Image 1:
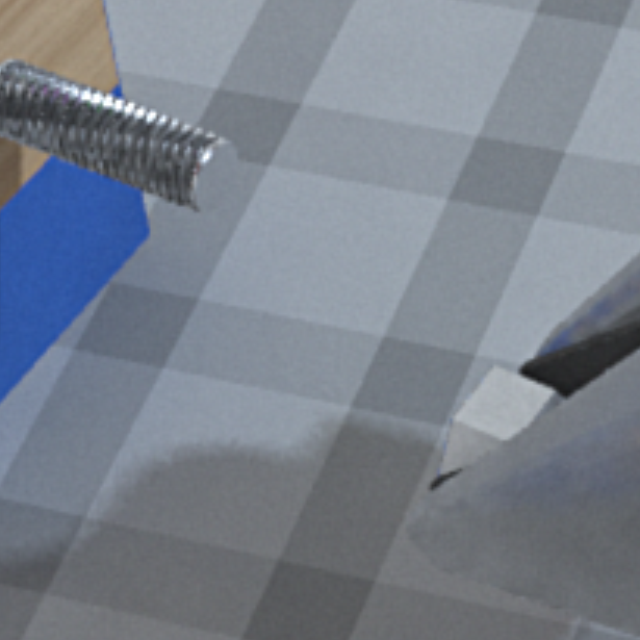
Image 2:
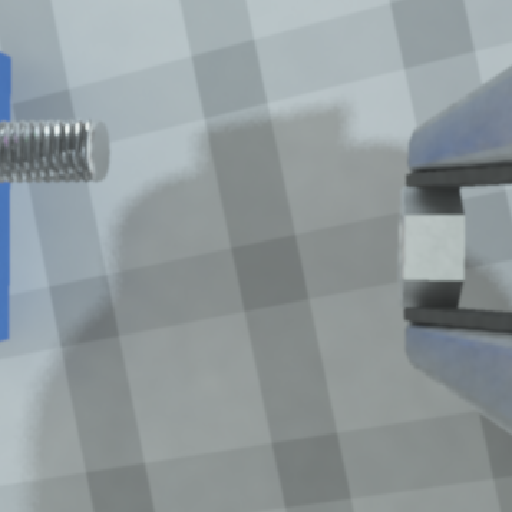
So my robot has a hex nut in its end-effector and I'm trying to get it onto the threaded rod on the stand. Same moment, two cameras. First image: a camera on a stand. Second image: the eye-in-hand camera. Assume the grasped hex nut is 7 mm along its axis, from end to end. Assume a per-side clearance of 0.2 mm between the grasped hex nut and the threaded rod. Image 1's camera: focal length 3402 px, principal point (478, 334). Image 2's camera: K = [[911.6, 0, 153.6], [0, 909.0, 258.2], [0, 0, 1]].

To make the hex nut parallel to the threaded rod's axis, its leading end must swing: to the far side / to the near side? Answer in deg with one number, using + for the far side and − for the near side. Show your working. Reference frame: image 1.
If it were straight, the hex nut would be seen about 67° from end-on
It's seen about 68° from end-on
Its tail end leans 68 - 67 = 1° to the far side, so its leading end points to the near side
=> +1

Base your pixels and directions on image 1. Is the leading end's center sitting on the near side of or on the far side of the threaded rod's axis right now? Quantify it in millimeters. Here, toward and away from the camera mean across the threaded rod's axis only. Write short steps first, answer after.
Image 1: leading end at (474, 435), threaded rod at (217, 178)
Image 2: leading end at (400, 247), threaded rod at (101, 150)
Let g be the gap along the axis, d the offset away from image 1's camera, and s the offset downward in image 1
s ≈ 13.8 mm
In image 1 it looks 31.0 mm out along the axis: 0.88 g + 0.47 d - 0.01 s = 31.0
In image 2 it looks 12.3 mm across the axis (down is positive): -0.51 d + 0.86 s = 12.3
Solving: g = 35.8 mm, d = -0.8 mm
=> 0.8 mm to the near side

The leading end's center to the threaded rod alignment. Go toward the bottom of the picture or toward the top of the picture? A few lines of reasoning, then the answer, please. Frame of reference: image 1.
Leading end at (474, 435), threaded rod at (217, 178)
Gap along the axis ≈ 35.8 mm
Pushed straight on, it lands at (160, 307)
Its miss has a component of 141.2 px toward the bottom of the picture
Scale that way ≈ 10.24 px/mm
Offset = 141.2 / 10.24 = 13.8 mm
=> Up

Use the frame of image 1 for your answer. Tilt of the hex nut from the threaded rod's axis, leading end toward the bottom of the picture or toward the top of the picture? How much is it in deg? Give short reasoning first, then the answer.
Leading end at (474, 435)
10 mm back along its center line: (567, 475)
If it were straight, that would be at (567, 473)
The difference has a component of 1.4 px toward the bottom of the picture
At about 10.84 px/mm, that's 1.4 / 10.84 = 0.1 mm
Its tail end leans asin(0.1 / 10) = 1° that way, so its leading end points toward the top of the picture
=> 1 degree up
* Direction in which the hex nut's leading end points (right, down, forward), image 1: [-0.86, -0.35, 0.38]
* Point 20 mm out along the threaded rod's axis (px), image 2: (263, 147)
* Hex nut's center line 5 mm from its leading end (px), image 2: (443, 247)
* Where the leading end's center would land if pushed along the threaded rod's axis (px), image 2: (117, 244)
